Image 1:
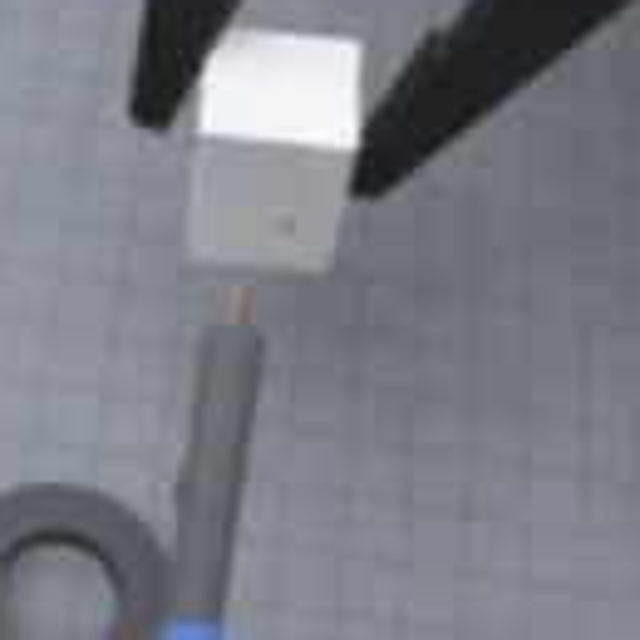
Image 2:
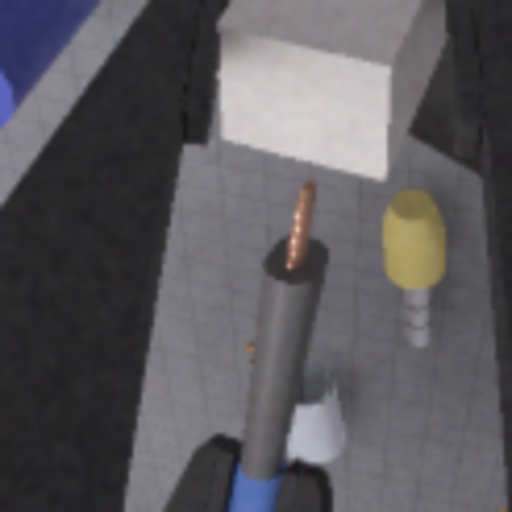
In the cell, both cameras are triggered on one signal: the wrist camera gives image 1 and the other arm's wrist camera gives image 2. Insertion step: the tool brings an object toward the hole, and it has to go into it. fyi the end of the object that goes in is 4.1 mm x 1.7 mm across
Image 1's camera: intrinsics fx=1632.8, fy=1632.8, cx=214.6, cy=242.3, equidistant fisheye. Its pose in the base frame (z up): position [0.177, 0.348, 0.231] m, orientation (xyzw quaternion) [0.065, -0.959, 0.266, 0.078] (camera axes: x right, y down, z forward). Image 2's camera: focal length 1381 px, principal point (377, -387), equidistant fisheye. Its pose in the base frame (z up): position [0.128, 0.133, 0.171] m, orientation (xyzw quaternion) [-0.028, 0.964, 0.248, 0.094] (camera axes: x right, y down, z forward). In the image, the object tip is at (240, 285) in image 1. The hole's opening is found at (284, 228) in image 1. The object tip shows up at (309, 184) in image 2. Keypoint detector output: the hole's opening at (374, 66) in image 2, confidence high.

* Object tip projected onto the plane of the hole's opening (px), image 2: (308, 99)
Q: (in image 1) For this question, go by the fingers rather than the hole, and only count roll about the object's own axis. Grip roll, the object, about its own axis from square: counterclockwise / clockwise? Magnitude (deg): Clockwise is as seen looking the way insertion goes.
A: Hard to tell from this view: probably between 12 degrees clockwise and 24 degrees counterclockwise. I'd look again from closer, or from another side.
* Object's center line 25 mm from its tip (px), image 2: (282, 342)
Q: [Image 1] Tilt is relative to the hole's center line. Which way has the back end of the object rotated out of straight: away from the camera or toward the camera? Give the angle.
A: Toward the camera, 14°
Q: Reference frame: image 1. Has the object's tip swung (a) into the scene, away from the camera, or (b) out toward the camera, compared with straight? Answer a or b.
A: a
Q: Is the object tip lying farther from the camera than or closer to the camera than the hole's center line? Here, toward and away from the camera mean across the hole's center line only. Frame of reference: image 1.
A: Closer
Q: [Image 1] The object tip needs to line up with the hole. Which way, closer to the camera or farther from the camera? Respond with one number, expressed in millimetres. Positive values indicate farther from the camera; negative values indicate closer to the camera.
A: 7.6
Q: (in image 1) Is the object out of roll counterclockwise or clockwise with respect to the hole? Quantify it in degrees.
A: Hard to tell from this view: somewhere between 15 degrees clockwise and 21 degrees counterclockwise. A closer look or another angle would help.
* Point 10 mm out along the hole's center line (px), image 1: (280, 298)
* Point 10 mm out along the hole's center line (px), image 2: (372, 129)
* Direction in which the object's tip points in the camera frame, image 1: [0.10, -0.63, 0.77]
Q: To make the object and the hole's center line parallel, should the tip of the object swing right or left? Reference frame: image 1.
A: Left
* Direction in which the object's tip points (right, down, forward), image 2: [0.15, -0.97, -0.20]
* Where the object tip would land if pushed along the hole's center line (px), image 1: (247, 185)
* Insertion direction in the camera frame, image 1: [0.07, -0.80, 0.59]
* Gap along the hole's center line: 13.8 mm
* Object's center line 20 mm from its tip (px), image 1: (222, 416)
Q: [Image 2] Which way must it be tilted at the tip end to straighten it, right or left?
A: left
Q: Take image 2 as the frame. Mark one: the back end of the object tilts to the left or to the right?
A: left
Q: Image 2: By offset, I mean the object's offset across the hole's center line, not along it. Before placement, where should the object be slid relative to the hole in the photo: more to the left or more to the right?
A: It should be slid more to the right.
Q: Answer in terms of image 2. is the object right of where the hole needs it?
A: no
